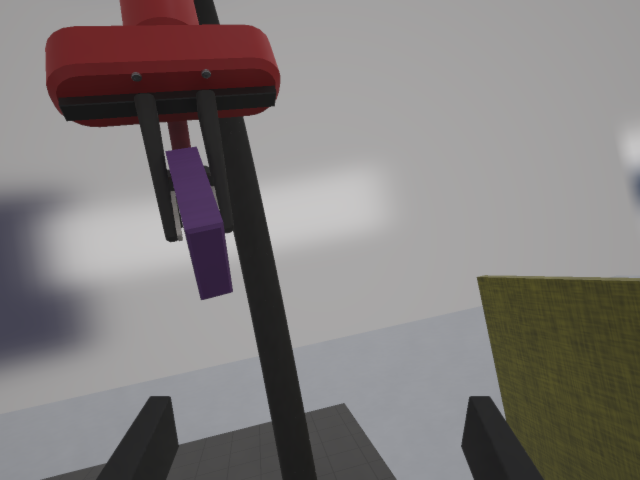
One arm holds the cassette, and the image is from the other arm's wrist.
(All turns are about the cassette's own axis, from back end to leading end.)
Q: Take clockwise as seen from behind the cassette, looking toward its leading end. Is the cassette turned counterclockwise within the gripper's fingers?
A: no

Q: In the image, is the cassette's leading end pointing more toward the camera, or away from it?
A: toward
